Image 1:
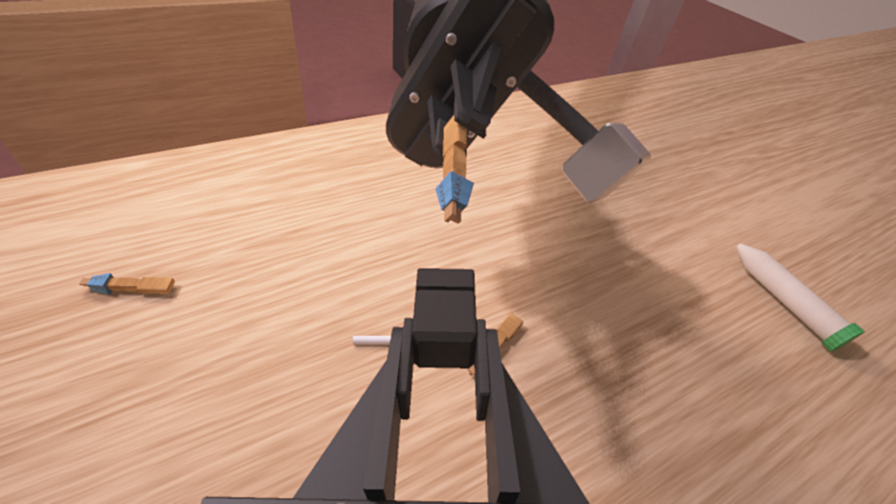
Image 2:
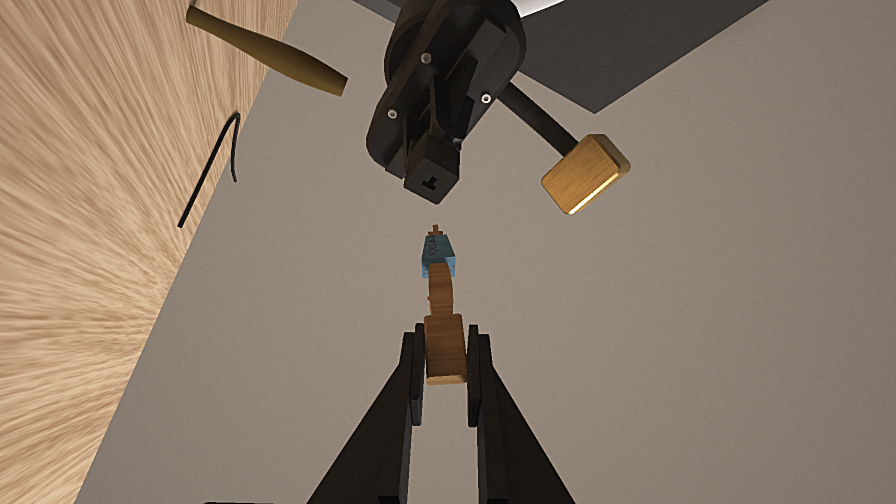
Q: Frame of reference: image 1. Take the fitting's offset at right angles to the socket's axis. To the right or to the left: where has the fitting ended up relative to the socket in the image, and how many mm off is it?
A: To the right, 2.6 mm
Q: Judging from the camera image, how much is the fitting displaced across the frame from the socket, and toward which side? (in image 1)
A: 2.6 mm toward the right
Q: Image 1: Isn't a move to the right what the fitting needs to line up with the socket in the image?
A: No
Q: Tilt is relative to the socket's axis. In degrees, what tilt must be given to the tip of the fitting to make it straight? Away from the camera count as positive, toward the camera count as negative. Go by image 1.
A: -8°
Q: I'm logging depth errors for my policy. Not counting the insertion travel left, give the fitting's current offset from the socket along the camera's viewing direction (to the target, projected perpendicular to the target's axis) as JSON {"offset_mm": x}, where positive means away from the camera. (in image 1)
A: {"offset_mm": -2.3}
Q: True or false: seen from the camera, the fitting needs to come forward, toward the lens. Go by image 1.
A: False
